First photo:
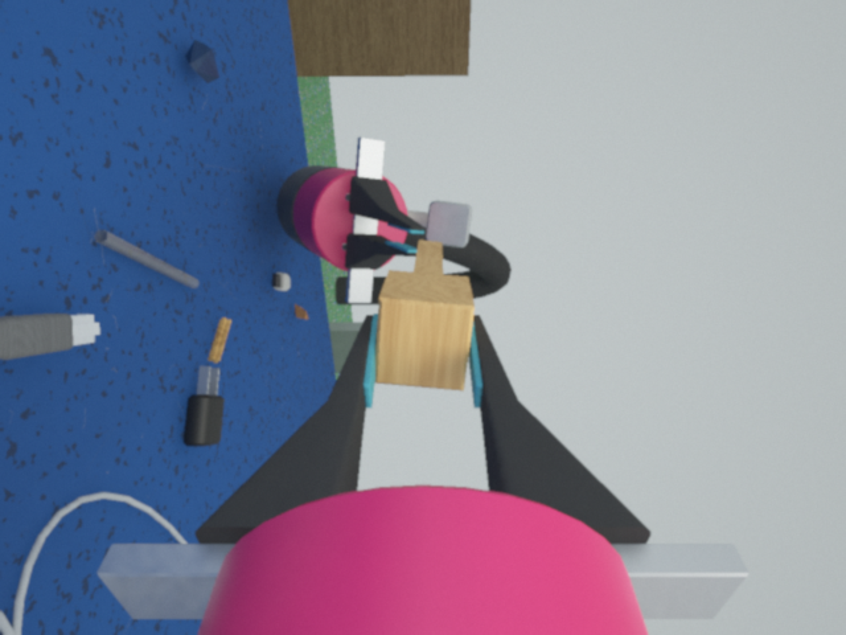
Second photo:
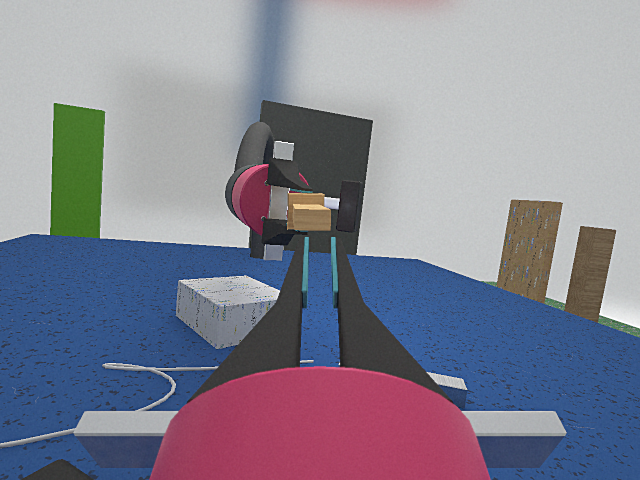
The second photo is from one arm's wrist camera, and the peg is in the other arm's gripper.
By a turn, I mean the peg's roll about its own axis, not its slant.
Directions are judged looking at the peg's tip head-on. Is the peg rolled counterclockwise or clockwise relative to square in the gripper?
counterclockwise
